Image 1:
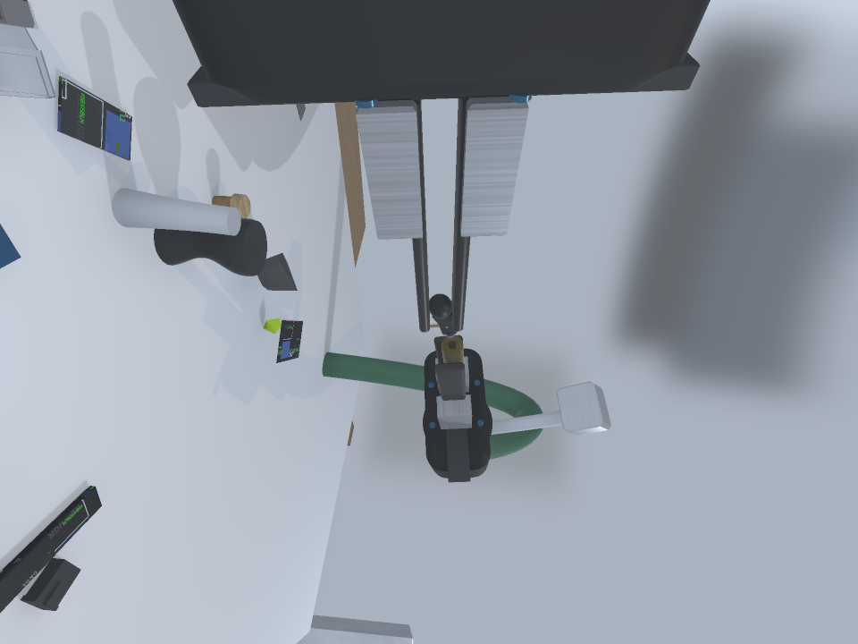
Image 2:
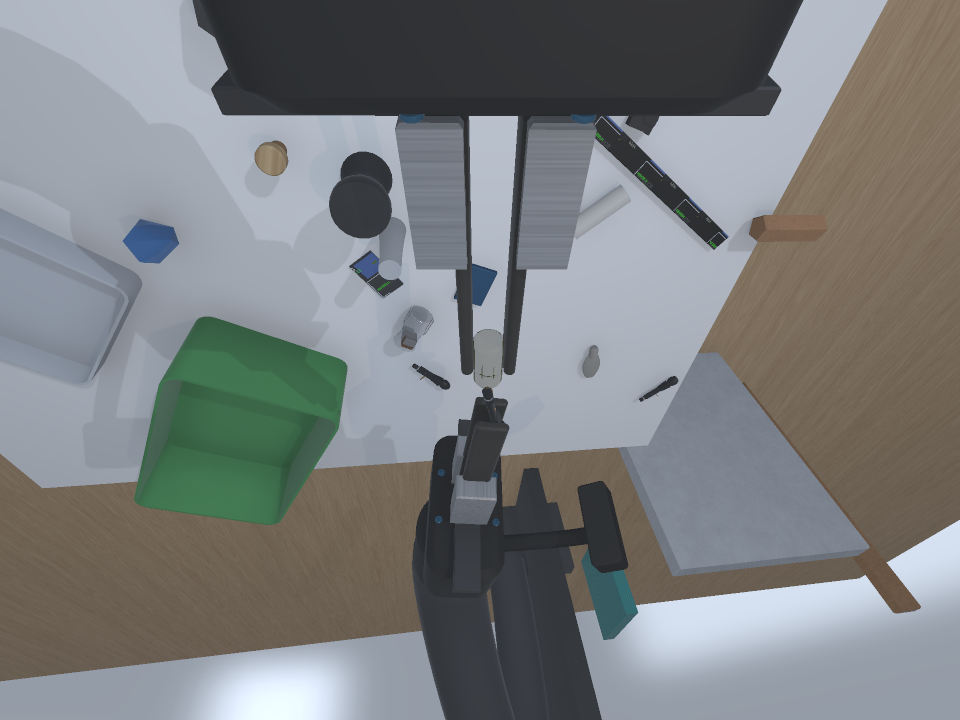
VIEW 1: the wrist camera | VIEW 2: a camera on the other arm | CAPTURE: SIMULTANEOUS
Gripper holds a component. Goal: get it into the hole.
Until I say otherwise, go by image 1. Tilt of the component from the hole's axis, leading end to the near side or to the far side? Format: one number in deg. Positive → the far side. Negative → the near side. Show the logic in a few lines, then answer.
If it were straight, the component would be seen about 26° from end-on
It's seen about 18° from end-on
Its back end leans 26 - 18 = 8° to the near side, so its leading end points to the far side
Answer: 8

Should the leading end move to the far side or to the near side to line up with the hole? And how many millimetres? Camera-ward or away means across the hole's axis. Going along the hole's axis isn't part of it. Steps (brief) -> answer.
Image 1: leading end at x=451, y=336, hole at x=452, y=345
Image 2: leading end at x=486, y=390, hole at x=487, y=377
Let g be the gap along the axis, d the offset away from image 1's camera, and s the offset to the right in image 1
s ≈ -0.1 mm
In image 1 it looks 4.9 mm out along the axis: 0.42 g + 0.91 d = 4.9
In image 2 it looks 6.3 mm out along the axis: 0.57 g + 0.82 s = 6.3
Solving: g = 11.2 mm, d = 0.2 mm
Answer: 0.2 mm to the near side

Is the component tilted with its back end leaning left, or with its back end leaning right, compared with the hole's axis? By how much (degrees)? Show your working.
Leading end at x=451, y=336
30 mm back along its center line: x=444, y=316
If it were straight, that would be at x=448, y=308
The difference has a component of 5.0 px left
At about 2.13 px/mm, that's 5.0 / 2.13 = 2.3 mm
Its back end leans asin(2.3 / 30) = 4° that way, so its leading end points right
Answer: 4° left
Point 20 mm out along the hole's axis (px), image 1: x=450, y=329
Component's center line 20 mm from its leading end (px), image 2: x=492, y=409
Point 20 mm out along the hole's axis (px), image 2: x=487, y=400
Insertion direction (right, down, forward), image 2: [0.00, -0.60, -0.80]
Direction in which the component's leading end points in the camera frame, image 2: [-0.14, -0.53, -0.83]
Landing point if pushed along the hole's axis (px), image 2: x=487, y=377
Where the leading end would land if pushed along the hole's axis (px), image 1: x=452, y=344

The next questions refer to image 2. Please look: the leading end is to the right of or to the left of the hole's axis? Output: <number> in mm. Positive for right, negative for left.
-0.2
